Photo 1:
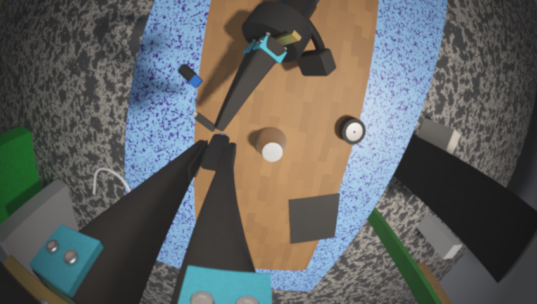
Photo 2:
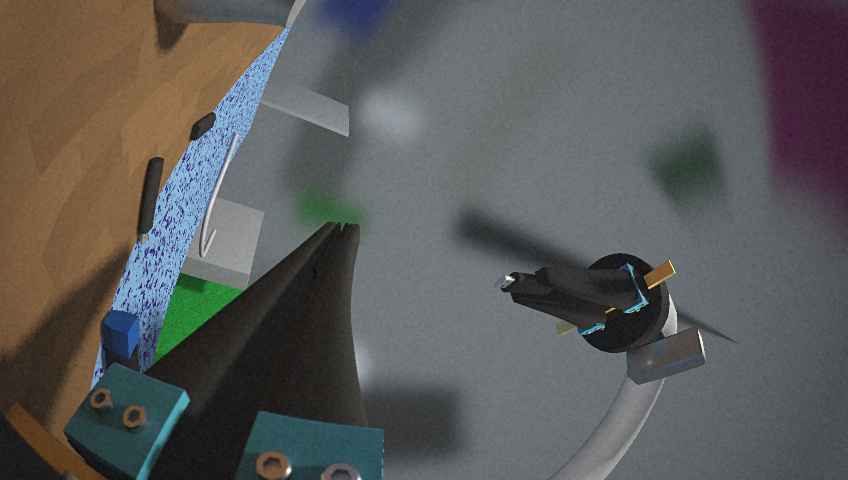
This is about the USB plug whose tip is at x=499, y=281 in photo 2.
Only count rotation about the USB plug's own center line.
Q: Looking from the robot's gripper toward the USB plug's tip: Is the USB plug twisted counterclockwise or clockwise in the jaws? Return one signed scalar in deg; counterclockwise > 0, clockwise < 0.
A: -6
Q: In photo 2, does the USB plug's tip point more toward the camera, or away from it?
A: Toward
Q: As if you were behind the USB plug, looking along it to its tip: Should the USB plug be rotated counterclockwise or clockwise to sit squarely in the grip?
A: Counterclockwise
